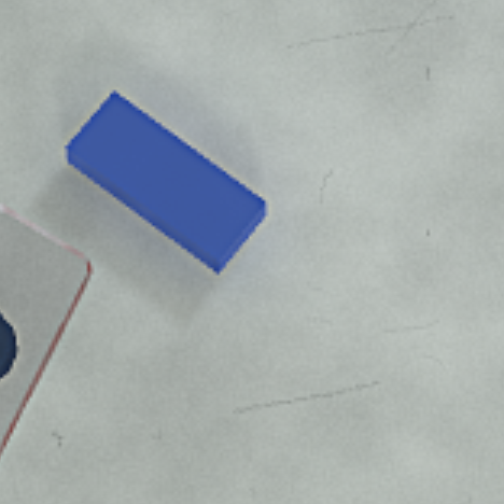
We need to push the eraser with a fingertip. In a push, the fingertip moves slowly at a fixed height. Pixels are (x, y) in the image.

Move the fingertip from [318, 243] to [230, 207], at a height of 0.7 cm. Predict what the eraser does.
It slides along with almost no turn.
